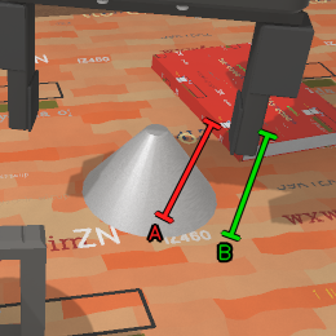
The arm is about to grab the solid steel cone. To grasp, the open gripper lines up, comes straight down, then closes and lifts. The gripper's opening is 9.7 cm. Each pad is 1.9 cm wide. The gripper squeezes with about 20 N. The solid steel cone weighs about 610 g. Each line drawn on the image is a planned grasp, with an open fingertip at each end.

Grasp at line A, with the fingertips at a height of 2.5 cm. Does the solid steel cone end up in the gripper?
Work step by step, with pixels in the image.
Open fingertips: [164, 217] and [211, 123]
Way in: clear.
The fingers overlap it by 1.1 cm from their tips.
They meet a corner or a slope.
That's too steep for friction to hold.
Answer: No
